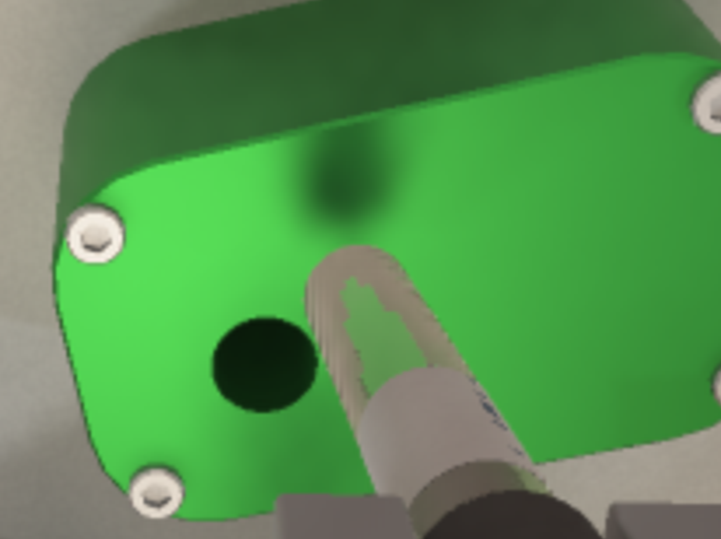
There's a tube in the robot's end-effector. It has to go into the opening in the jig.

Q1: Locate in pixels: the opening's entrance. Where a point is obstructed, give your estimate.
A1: (264, 365)
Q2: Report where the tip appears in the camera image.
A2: (355, 294)
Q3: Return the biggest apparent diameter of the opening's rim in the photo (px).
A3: 107 px
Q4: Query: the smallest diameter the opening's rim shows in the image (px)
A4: 95 px
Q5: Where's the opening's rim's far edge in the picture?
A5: (273, 411)
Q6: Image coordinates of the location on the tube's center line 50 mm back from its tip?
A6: (449, 473)
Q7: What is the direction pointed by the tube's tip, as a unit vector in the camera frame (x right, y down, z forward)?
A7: [0.05, -0.34, 0.94]
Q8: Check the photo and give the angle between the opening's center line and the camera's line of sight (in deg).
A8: 26°
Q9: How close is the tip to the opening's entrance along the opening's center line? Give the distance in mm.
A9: 11.8 mm
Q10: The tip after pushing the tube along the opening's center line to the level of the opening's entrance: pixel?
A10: (343, 243)
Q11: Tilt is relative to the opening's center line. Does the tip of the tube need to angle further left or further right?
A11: Further right
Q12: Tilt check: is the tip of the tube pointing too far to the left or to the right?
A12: left
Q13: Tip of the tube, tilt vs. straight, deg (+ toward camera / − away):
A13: -10°
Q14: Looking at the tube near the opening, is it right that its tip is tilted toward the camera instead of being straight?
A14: No
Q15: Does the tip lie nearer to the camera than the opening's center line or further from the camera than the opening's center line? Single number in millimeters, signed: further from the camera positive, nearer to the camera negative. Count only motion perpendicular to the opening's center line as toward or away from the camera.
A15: -10.8
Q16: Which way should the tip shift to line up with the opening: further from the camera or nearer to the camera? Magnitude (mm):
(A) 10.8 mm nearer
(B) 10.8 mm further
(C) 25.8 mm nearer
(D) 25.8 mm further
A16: B
